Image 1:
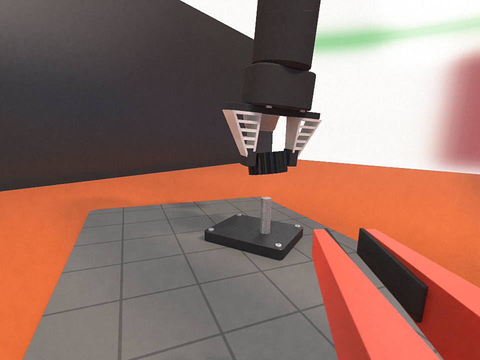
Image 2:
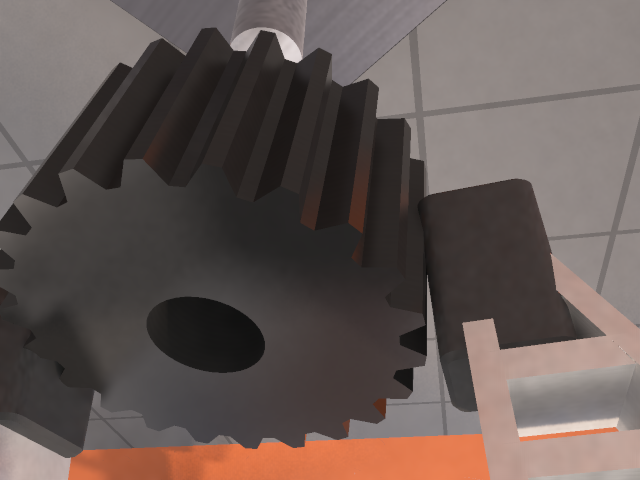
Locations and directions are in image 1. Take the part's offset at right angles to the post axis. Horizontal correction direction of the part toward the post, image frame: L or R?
L
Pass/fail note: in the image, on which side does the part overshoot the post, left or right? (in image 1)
Right
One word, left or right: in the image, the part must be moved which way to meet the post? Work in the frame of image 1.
left
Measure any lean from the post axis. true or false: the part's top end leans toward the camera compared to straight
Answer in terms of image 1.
false
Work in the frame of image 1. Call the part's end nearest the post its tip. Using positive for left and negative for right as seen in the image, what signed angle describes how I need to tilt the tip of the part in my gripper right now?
7.4°
